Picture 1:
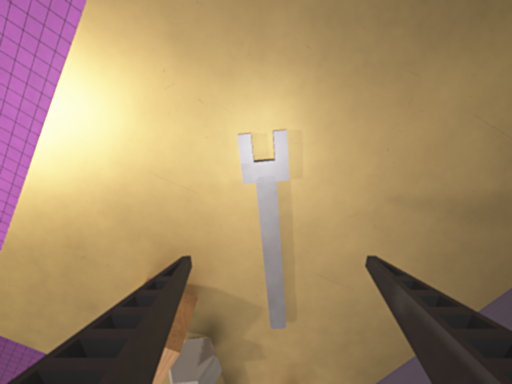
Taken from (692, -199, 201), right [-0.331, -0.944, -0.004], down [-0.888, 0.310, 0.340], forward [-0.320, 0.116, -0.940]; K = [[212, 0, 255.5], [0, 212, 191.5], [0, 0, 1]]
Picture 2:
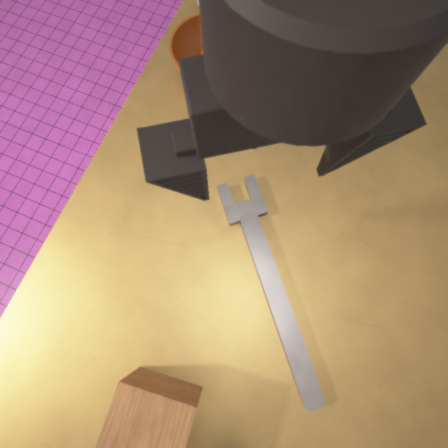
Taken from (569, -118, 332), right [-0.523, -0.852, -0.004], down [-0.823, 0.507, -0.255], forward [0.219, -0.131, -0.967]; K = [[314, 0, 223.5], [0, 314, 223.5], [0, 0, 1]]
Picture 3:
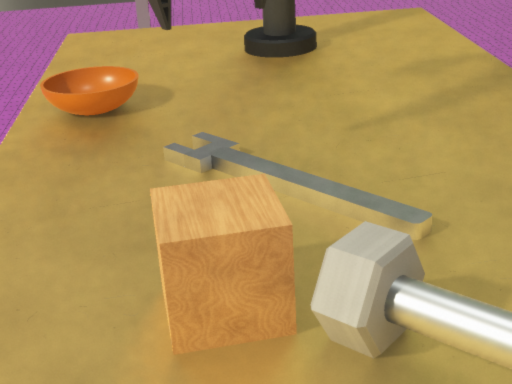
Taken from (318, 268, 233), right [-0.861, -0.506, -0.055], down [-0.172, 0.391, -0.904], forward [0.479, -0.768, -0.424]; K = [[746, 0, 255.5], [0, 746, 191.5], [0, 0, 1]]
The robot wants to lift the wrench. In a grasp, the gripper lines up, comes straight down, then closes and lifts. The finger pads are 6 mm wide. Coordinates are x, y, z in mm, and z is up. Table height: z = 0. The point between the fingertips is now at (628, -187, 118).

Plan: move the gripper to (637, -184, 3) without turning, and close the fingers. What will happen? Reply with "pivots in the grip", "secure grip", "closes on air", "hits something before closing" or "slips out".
pivots in the grip
